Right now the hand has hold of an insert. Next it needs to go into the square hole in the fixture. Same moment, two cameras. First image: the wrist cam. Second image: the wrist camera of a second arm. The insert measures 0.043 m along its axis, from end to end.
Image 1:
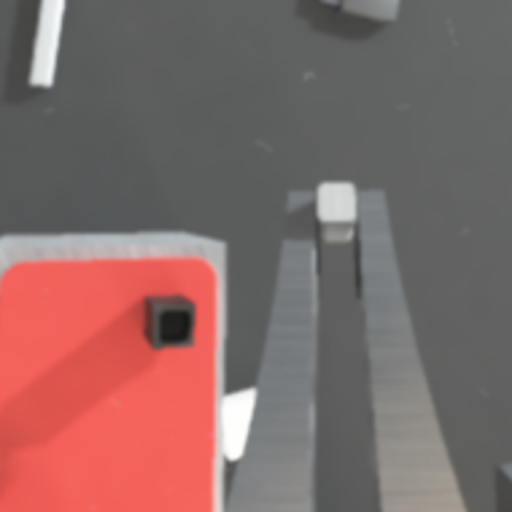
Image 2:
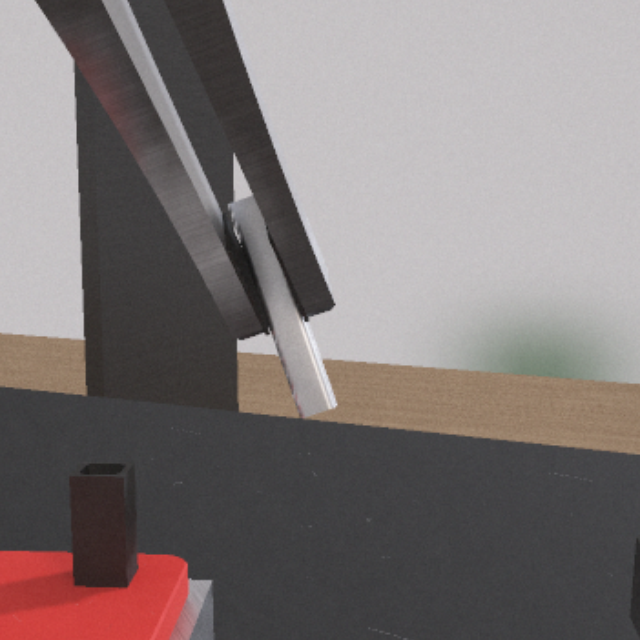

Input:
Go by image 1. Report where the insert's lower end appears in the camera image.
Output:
x=336, y=225
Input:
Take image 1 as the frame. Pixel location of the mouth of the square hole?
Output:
x=174, y=326
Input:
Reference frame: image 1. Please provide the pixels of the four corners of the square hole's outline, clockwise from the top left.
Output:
x=159, y=310, x=191, y=309, x=190, y=342, x=158, y=344
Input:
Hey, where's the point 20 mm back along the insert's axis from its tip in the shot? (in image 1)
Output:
x=336, y=216
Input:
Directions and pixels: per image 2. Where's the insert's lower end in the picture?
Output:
x=319, y=411
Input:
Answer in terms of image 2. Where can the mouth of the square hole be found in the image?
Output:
x=102, y=469
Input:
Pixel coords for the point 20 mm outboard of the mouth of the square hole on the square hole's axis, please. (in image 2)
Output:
x=98, y=359
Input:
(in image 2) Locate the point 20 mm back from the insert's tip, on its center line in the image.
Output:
x=285, y=312
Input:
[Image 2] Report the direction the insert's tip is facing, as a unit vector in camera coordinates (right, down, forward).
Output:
[0.32, 0.95, -0.05]
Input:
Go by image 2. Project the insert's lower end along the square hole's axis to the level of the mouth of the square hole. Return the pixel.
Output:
x=319, y=441
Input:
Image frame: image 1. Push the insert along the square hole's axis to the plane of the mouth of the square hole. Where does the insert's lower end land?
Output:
x=329, y=225
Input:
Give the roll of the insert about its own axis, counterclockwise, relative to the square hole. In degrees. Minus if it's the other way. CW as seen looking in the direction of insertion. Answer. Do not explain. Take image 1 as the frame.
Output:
-1
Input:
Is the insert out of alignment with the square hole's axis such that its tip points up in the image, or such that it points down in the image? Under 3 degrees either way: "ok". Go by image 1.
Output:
Down
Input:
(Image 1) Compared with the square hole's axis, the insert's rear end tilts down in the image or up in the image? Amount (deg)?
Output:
8 degrees up
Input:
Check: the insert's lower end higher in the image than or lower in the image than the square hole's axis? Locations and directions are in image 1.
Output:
Higher
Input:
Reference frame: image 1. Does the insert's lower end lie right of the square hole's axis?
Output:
Yes
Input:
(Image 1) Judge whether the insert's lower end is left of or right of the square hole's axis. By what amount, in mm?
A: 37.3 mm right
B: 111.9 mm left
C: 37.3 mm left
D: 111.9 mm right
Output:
A
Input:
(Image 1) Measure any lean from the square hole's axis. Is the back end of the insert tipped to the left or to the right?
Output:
left
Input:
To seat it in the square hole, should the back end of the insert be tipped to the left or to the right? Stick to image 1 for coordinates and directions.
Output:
right
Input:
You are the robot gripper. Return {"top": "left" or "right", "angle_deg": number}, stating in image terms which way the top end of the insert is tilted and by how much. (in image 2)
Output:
{"top": "left", "angle_deg": 17}
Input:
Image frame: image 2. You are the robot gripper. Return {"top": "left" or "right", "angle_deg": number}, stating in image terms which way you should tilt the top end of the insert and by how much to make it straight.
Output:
{"top": "right", "angle_deg": 17}
